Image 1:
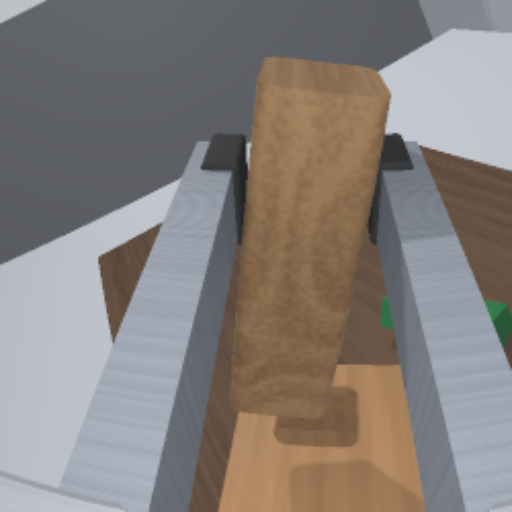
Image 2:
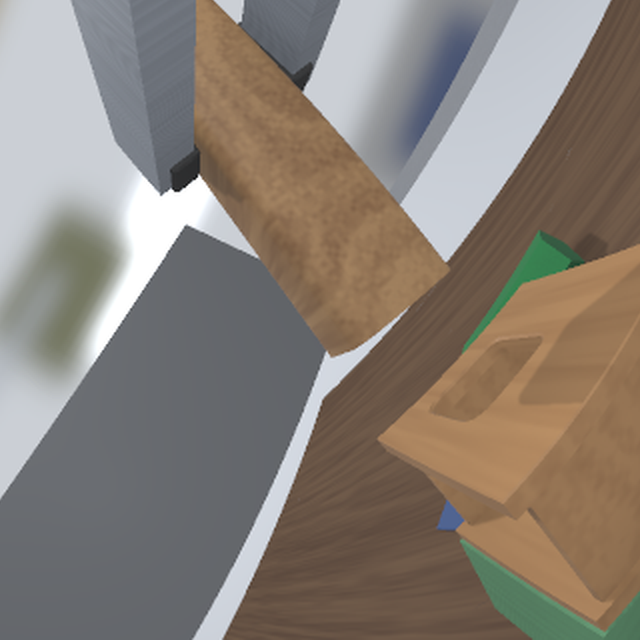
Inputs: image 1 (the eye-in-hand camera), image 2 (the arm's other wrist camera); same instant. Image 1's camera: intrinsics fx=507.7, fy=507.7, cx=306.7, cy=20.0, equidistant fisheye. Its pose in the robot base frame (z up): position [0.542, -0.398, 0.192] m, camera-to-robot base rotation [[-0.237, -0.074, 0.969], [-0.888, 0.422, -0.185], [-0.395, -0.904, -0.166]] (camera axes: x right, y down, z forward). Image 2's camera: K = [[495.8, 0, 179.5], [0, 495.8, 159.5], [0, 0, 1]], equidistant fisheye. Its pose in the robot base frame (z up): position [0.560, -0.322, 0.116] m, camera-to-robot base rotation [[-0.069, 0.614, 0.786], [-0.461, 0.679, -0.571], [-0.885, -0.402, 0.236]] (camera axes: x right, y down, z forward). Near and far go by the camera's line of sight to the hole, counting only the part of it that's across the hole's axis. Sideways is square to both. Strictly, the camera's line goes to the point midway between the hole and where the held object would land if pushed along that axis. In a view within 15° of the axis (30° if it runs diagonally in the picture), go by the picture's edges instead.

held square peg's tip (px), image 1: x=279, y=382
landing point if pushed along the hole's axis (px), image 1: x=279, y=433
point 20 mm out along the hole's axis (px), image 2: x=435, y=313
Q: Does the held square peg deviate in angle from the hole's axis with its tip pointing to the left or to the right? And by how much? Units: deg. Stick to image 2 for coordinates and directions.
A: 3.1° left
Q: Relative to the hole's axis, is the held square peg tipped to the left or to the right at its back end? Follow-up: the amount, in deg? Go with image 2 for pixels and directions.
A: 3.1° right
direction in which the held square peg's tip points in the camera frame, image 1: [-0.12, 0.98, 0.13]
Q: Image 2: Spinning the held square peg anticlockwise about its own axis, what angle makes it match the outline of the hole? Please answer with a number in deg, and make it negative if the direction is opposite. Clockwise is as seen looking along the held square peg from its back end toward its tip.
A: -3.3
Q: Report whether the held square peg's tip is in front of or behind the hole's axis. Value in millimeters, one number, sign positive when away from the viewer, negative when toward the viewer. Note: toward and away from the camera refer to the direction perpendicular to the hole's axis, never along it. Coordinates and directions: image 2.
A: -12.5
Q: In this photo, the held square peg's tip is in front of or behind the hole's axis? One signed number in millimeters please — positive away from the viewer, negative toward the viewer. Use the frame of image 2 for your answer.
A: -12.5
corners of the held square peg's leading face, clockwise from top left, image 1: x=238, y=347, x=323, y=355, x=326, y=419, x=228, y=410
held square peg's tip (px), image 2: x=389, y=316
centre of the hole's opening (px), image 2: x=484, y=375
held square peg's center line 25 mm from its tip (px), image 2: x=316, y=221
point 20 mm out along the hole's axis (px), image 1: x=321, y=379
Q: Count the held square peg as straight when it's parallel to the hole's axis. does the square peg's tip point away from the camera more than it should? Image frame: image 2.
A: no
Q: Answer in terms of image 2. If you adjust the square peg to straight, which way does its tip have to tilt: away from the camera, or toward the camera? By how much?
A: Away from the camera, 5.8 degrees
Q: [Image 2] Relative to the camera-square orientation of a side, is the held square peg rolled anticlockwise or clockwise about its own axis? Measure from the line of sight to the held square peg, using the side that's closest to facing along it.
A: anticlockwise
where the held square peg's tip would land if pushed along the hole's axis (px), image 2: x=470, y=415
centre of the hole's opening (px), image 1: x=318, y=413
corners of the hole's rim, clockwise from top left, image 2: x=492, y=339, x=547, y=332, x=473, y=421, x=426, y=410
